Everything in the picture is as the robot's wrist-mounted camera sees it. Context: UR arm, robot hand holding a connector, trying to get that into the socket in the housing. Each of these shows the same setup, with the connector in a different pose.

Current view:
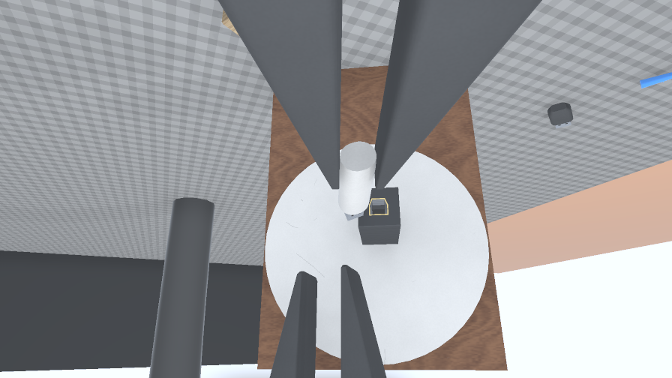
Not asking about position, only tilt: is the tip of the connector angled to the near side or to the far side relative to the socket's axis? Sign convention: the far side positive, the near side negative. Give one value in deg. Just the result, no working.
-4
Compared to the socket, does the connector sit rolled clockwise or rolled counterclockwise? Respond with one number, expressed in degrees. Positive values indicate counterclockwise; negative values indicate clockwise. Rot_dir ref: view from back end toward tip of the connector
22
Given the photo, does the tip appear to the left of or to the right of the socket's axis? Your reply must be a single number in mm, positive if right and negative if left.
-12.8
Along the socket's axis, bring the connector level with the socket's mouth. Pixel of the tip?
(352, 213)
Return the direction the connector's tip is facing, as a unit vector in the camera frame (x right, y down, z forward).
[0.00, 0.43, 0.90]
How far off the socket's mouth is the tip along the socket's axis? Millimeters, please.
2.2 mm

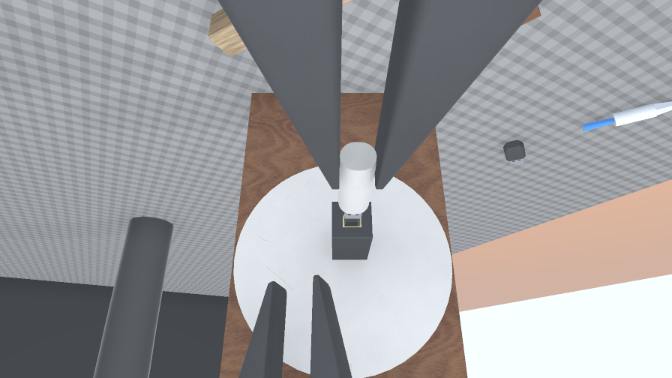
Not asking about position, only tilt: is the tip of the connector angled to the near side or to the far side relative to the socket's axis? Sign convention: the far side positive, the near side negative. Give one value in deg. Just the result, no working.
0
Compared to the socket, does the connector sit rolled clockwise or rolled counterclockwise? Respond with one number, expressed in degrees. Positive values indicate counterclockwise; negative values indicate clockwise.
0
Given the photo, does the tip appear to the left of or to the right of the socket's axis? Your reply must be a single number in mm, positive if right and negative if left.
0.0
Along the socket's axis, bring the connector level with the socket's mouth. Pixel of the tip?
(351, 219)
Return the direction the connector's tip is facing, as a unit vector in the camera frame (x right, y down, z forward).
[0.00, 0.43, 0.90]
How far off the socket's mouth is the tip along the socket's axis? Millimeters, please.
9.8 mm
